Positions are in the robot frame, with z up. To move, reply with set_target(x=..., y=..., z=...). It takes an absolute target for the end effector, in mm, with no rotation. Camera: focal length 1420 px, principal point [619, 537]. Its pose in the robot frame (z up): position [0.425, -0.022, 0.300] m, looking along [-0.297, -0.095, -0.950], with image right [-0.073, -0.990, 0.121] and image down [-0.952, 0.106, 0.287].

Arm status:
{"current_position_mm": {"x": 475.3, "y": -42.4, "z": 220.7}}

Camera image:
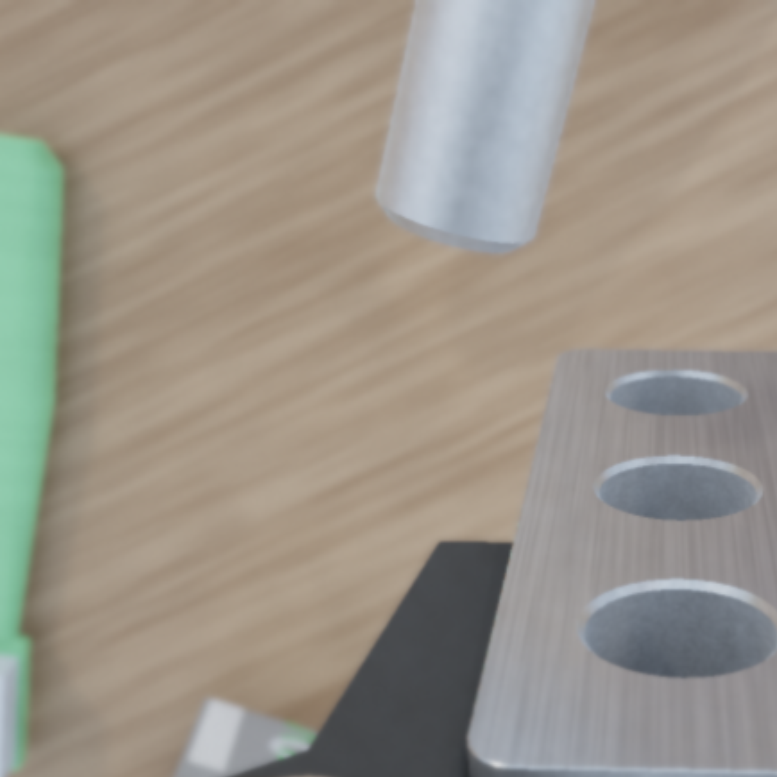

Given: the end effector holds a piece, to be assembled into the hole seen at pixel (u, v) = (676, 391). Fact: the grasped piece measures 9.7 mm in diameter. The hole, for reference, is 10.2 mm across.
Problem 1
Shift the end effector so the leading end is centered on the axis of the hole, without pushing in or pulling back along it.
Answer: set_target(x=476.5, y=-59.3, z=203.4)
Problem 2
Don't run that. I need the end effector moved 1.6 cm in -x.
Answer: set_target(x=459.3, y=-42.4, z=220.7)
